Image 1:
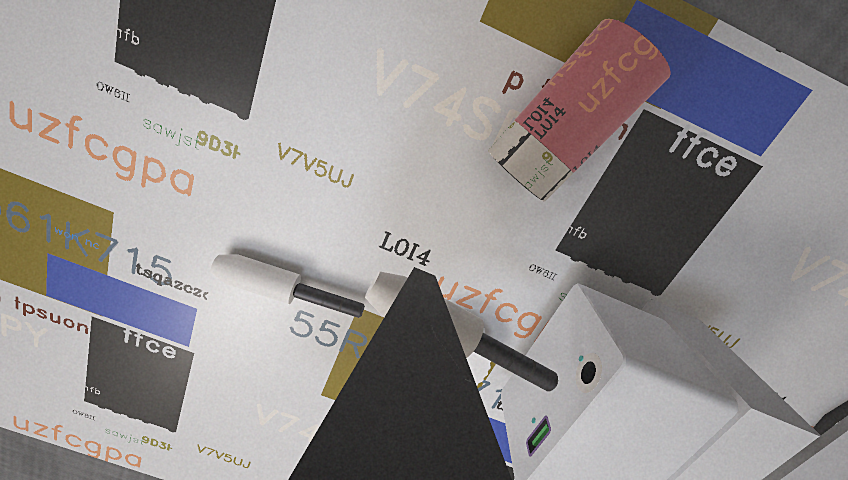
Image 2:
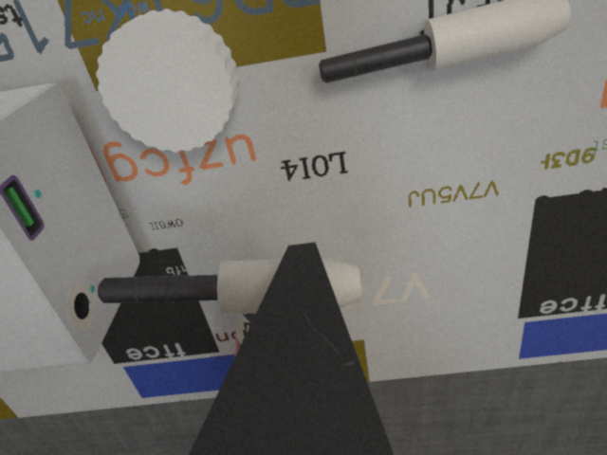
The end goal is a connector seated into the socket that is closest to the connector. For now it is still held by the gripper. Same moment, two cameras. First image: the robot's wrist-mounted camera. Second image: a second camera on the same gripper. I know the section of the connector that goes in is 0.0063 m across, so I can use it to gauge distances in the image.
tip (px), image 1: (553, 382)
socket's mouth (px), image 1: (588, 372)
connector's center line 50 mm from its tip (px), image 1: (413, 306)
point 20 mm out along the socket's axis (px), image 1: (531, 349)
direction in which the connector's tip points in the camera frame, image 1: [0.86, 0.49, 0.14]
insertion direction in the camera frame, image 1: [0.92, 0.39, 0.10]
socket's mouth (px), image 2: (81, 305)
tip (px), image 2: (101, 290)
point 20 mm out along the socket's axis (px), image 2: (155, 297)
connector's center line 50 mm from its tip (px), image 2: (303, 285)
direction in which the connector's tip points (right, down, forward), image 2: [-1.00, 0.03, 0.01]
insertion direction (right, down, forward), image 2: [-0.99, 0.13, 0.09]
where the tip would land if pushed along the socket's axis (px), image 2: (66, 294)
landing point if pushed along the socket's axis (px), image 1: (579, 393)

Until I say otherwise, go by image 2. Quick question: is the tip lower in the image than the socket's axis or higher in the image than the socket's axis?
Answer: higher

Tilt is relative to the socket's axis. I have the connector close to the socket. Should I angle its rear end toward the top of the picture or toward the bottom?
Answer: Top

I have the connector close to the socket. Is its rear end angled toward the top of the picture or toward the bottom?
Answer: Bottom

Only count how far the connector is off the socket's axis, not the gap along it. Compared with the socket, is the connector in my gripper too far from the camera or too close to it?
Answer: It's too close to the camera.

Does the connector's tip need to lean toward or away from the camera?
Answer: It needs to lean away from the camera.

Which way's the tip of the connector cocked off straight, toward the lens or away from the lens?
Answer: Toward
